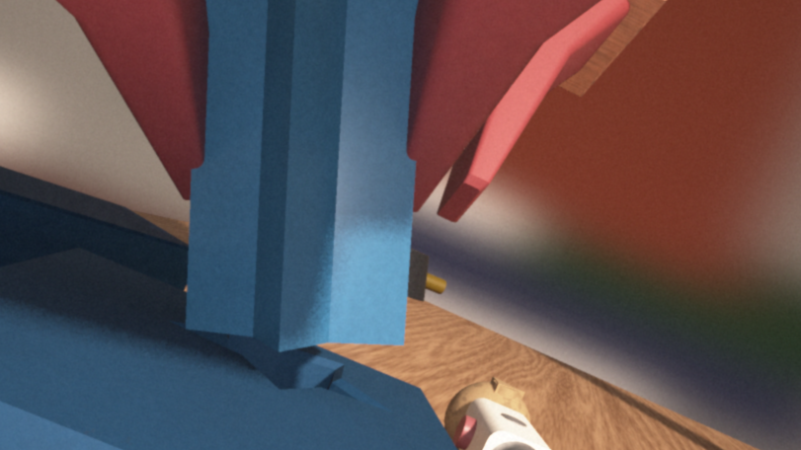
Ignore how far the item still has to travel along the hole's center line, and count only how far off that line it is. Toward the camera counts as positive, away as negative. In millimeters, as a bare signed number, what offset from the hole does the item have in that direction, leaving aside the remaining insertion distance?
3.9
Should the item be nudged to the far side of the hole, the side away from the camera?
Yes
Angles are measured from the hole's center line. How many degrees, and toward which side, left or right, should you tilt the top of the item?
20 degrees, right
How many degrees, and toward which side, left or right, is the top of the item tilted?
20 degrees, left
